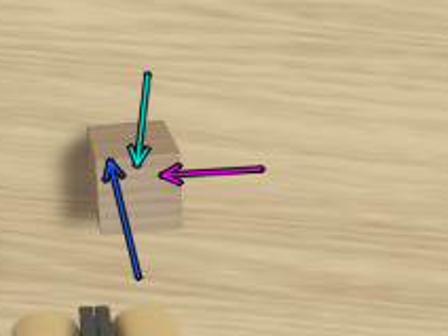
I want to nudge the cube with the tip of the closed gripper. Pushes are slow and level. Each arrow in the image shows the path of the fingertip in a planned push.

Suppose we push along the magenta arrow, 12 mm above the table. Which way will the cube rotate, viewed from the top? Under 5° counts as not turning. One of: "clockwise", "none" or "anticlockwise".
none
